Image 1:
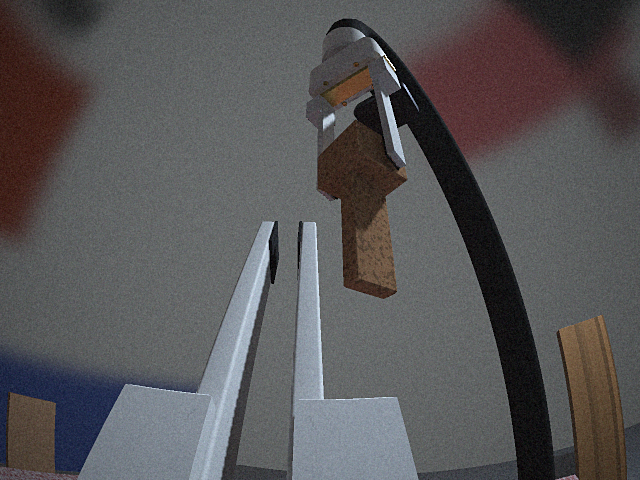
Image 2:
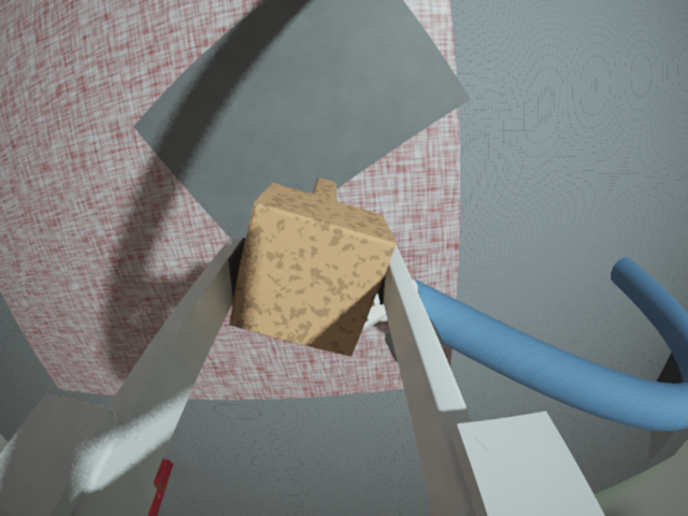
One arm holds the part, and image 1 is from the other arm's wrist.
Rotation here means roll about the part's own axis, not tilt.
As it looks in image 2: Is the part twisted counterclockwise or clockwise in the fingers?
clockwise

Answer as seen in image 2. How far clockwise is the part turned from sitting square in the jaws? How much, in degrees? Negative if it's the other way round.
16.3
